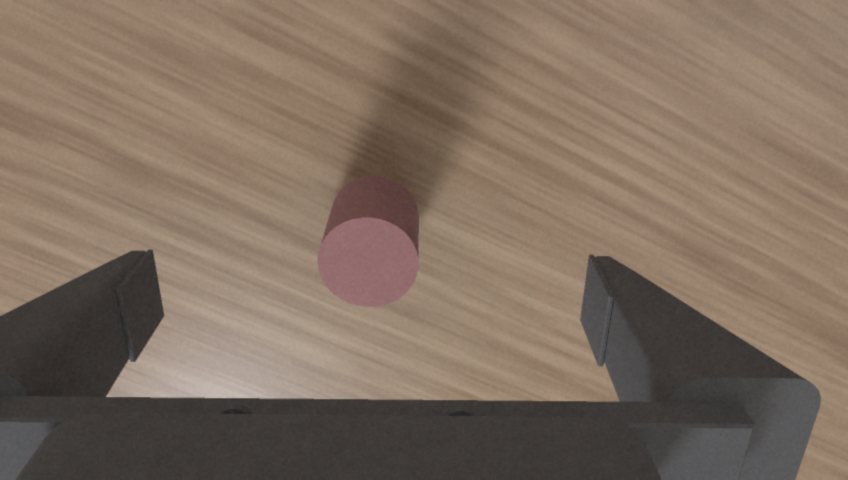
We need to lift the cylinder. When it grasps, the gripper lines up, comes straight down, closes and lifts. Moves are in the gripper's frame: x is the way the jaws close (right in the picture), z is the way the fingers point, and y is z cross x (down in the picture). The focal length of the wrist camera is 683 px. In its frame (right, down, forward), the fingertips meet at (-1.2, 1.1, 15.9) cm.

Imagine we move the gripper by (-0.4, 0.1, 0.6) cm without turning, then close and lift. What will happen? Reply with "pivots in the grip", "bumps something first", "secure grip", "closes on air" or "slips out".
closes on air
